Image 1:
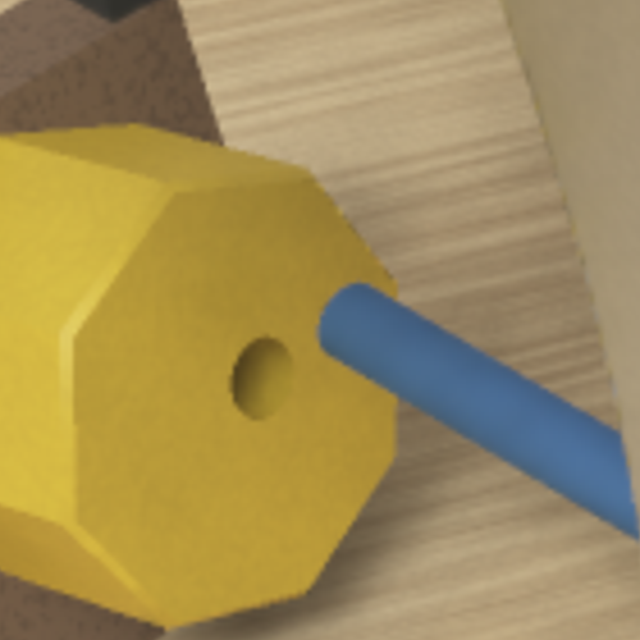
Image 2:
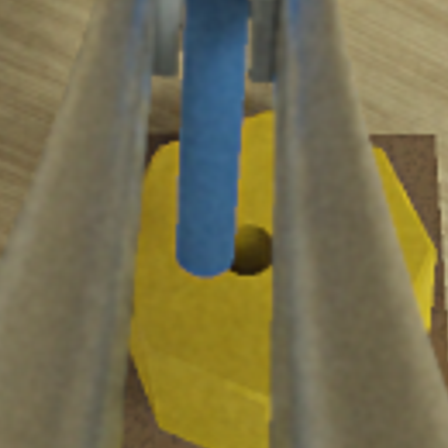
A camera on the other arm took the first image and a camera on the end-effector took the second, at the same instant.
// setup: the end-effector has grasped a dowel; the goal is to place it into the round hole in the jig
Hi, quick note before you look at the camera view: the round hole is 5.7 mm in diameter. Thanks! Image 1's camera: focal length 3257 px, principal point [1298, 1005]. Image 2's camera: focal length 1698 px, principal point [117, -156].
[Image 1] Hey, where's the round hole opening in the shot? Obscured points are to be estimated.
[262, 378]
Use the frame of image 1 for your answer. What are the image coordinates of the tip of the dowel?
[344, 317]
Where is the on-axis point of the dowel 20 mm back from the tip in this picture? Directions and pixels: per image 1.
[569, 451]
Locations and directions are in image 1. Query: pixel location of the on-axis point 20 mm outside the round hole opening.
[489, 445]
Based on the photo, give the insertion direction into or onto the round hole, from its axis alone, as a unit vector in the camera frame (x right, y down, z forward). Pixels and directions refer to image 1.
[-0.86, -0.30, 0.41]
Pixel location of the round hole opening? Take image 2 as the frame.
[247, 250]
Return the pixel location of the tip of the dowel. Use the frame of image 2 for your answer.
[204, 257]
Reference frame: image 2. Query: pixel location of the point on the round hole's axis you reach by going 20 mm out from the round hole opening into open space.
[238, 135]
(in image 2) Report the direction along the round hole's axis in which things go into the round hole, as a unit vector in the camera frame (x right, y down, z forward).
[0.10, 0.68, 0.73]
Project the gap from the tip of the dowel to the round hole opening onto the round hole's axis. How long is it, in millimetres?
5.4 mm
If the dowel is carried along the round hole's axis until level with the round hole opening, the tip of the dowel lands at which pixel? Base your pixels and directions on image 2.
[207, 285]
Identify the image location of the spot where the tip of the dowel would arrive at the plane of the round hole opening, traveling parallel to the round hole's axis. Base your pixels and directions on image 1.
[284, 300]
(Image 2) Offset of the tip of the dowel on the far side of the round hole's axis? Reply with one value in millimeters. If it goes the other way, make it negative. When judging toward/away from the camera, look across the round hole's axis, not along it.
-3.5
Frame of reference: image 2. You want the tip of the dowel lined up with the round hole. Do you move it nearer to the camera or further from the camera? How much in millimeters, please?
Further, 3.5 mm
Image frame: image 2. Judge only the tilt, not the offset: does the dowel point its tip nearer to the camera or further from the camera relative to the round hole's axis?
Nearer
